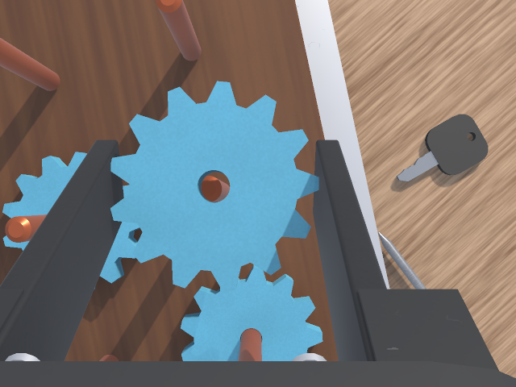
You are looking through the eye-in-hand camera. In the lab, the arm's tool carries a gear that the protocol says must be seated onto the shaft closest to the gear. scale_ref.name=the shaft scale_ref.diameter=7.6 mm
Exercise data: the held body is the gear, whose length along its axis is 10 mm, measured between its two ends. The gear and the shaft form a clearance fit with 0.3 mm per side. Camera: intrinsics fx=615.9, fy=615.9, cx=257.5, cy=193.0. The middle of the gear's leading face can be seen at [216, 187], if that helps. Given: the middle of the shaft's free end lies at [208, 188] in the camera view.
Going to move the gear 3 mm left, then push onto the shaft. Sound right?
Yes. It's already straight, so go ahead.
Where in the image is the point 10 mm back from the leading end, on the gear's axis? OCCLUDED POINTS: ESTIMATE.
[213, 186]
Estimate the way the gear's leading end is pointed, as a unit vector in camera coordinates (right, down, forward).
[0.00, 0.01, 1.00]
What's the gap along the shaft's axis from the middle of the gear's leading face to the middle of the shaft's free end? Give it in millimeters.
Hard to tell from nearly end-on: probably 8 to 26 mm. A side view would help.
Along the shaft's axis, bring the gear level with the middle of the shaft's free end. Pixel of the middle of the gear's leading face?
[218, 188]
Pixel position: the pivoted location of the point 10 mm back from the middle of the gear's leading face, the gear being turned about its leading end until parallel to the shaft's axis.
[213, 186]
